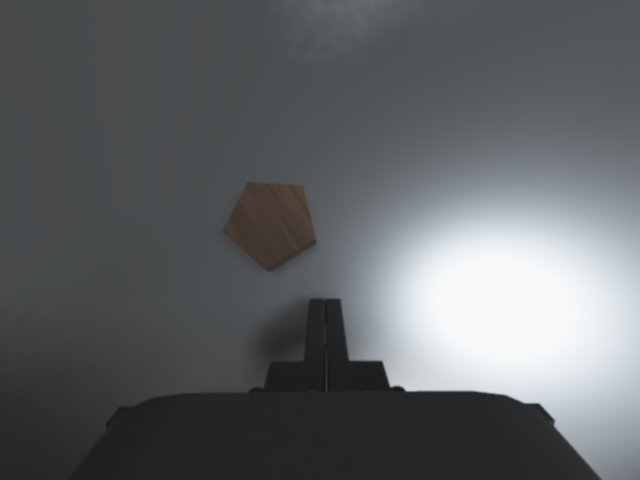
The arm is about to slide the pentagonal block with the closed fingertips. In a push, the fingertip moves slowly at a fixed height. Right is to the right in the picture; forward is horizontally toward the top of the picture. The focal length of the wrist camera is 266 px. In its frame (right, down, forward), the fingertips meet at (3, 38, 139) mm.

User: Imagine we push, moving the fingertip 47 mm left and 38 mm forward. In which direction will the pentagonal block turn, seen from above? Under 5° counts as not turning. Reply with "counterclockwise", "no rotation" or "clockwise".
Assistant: clockwise
